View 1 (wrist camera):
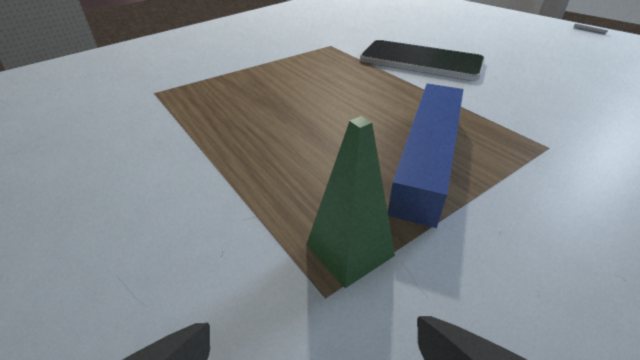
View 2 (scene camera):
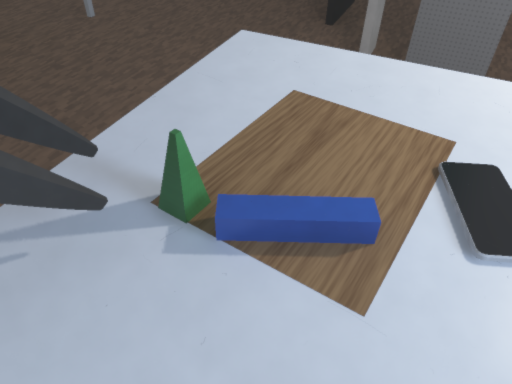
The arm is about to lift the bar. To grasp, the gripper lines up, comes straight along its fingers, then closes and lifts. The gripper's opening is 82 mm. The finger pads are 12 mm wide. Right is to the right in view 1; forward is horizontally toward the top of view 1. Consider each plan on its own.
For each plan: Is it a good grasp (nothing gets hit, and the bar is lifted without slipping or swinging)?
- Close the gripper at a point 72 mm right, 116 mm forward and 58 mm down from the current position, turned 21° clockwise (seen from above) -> No
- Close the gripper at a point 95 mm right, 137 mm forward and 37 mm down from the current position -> No
